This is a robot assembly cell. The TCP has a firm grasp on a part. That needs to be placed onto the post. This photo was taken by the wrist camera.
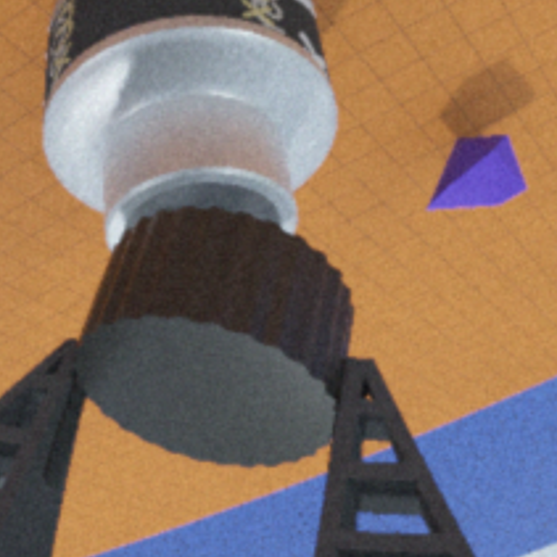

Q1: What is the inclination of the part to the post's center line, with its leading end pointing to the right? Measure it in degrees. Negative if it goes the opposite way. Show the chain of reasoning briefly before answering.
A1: Leading end at [230, 295]
20 mm back along its center line: [206, 390]
If it were straight, that would be at [249, 399]
The difference has a component of 40.6 px to the left
At about 6.07 px/mm, that's 40.6 / 6.07 = 6.7 mm
Its back end leans asin(6.7 / 20) = 20° that way, so its leading end points to the right
Answer: 20
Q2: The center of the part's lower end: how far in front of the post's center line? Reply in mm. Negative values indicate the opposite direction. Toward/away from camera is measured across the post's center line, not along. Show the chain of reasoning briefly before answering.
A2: Leading end at [230, 295], post at [202, 232]
Gap along the axis ≈ 17.3 mm
Pushed straight on, it lands at [218, 214]
Its miss has a component of 15.5 px toward the viewer
Scale that way ≈ 3.07 px/mm
Offset = 15.5 / 3.07 = 5.0 mm
Answer: 5.0
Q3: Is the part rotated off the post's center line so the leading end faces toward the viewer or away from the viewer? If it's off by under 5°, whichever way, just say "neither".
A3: Away
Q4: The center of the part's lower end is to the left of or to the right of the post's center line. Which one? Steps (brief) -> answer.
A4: Leading end at [230, 295], post at [202, 232]
Gap along the axis ≈ 17.3 mm
Pushed straight on, it lands at [218, 214]
Its miss has a component of 18.3 px to the right
Scale that way ≈ 5.25 px/mm
Offset = 18.3 / 5.25 = 3.5 mm
Answer: Right
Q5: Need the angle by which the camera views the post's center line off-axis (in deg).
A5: 56°
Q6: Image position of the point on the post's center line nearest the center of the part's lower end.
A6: [213, 311]
